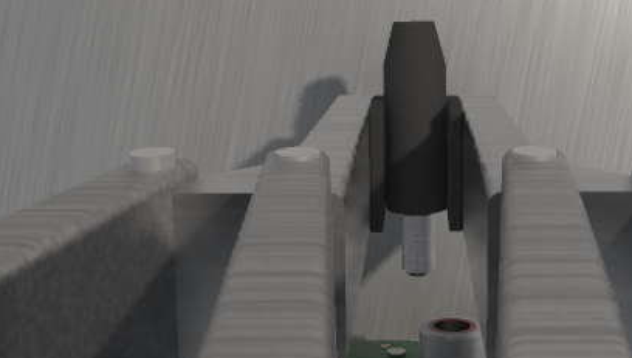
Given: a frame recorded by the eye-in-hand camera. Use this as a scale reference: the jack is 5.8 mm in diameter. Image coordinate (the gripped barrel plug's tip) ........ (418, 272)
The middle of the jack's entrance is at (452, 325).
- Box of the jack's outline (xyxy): [433, 319, 470, 332]
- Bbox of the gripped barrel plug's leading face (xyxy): [407, 269, 430, 276]
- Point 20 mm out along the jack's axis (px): (452, 199)
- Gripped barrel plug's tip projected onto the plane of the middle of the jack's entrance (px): (418, 310)
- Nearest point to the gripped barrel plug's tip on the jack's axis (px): (452, 286)
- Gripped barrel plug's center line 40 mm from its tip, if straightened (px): (418, 30)
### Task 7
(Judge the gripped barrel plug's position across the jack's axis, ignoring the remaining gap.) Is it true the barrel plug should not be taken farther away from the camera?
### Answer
Yes
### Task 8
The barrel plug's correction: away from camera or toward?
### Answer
Toward the camera.
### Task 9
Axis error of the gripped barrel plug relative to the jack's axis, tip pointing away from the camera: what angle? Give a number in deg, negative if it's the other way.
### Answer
+2
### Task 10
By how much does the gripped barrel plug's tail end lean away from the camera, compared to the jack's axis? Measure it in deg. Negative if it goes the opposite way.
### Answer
-2
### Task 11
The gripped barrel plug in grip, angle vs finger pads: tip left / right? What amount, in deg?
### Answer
Right, 1 deg
